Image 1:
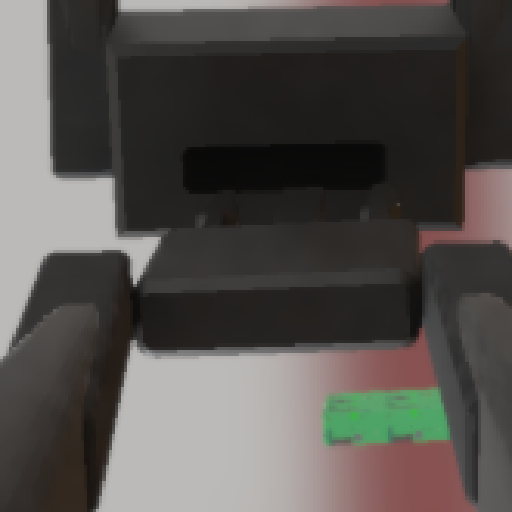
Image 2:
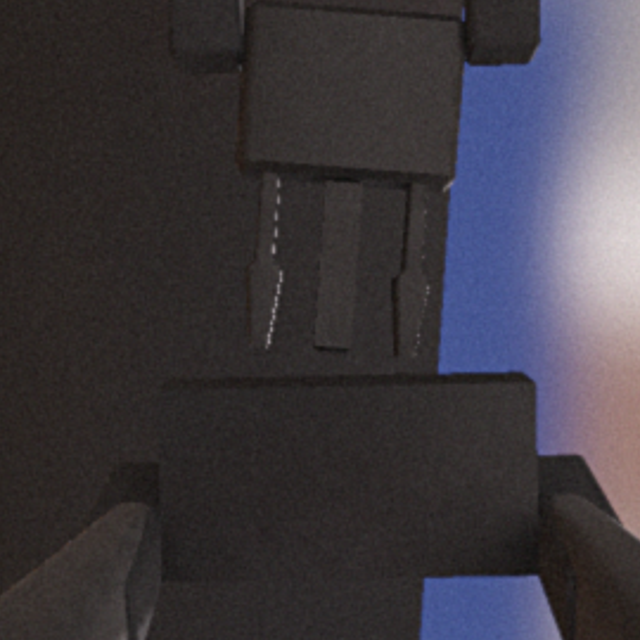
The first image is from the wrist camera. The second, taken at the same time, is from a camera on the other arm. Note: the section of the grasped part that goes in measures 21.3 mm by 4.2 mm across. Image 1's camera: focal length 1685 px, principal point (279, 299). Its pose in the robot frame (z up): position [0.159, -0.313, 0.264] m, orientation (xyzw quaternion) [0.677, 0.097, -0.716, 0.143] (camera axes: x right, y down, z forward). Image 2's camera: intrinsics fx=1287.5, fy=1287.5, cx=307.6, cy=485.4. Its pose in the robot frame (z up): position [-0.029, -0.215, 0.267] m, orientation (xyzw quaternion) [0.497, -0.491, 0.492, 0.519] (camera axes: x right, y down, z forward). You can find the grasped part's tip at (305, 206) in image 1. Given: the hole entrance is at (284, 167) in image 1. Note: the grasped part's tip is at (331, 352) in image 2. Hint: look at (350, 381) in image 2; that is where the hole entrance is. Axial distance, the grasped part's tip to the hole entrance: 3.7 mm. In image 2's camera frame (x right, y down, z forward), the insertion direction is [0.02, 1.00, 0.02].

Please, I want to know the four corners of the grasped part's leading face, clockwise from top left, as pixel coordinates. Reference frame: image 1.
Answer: (216, 191), (392, 182), (394, 221), (219, 229)
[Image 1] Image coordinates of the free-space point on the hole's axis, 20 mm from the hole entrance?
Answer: (287, 220)
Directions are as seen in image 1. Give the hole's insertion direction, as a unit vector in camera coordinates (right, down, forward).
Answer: [-0.01, -0.33, 0.94]
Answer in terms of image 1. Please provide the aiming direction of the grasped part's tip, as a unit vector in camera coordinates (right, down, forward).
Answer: [0.09, -0.30, 0.95]
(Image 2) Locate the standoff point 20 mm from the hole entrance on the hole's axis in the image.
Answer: (346, 205)
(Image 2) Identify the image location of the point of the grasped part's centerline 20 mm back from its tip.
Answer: (344, 179)
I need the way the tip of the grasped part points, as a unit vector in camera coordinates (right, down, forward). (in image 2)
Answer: [-0.07, 1.00, 0.06]
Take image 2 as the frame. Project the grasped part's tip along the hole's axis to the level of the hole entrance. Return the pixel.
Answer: (331, 383)
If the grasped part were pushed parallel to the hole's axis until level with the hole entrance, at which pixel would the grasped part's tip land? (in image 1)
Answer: (304, 196)
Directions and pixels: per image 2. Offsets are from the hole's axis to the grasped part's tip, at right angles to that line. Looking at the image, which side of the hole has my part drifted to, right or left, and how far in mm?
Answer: Left, 2.1 mm
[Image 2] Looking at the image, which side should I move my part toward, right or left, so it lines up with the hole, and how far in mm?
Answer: Right, 2.1 mm
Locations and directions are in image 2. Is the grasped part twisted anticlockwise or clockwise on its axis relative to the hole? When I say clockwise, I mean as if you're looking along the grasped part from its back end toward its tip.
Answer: anticlockwise
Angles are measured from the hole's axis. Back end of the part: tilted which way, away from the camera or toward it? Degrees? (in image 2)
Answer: Toward the camera, 2°
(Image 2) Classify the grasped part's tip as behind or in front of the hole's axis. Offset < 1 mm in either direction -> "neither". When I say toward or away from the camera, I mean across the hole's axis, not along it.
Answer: behind
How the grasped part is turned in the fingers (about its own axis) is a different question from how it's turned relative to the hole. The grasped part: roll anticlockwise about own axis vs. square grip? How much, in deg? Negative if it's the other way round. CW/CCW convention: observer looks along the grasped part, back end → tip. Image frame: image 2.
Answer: 3
